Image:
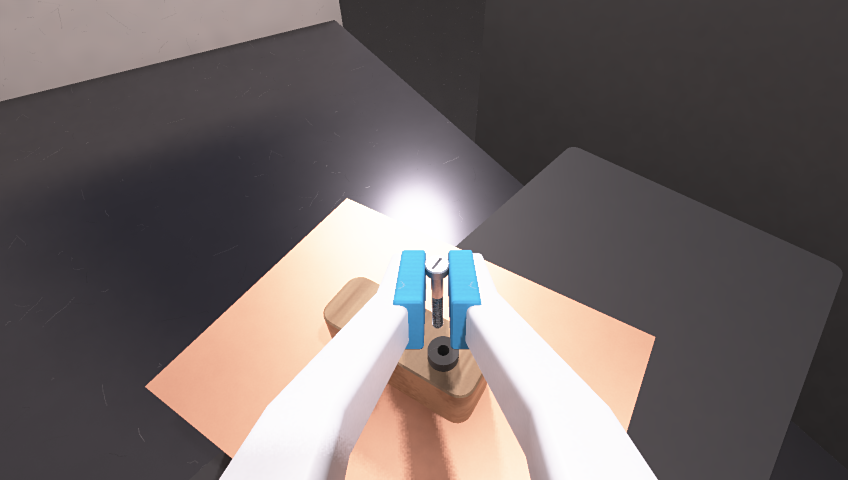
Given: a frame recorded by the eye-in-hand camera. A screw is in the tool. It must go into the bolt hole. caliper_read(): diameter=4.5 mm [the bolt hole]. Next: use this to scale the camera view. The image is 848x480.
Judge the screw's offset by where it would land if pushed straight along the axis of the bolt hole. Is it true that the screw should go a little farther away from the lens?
No
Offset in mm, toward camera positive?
-3 mm
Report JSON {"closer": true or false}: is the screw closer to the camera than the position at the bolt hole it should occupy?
{"closer": false}
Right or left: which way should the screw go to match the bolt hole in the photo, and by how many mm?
Right, 2 mm
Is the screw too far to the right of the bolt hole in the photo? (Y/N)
N
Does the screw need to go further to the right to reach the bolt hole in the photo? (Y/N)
Y
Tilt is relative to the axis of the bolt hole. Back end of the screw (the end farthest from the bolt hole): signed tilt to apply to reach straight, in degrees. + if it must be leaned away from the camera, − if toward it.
-3°
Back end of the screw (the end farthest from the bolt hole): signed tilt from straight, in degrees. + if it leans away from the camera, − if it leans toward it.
3°
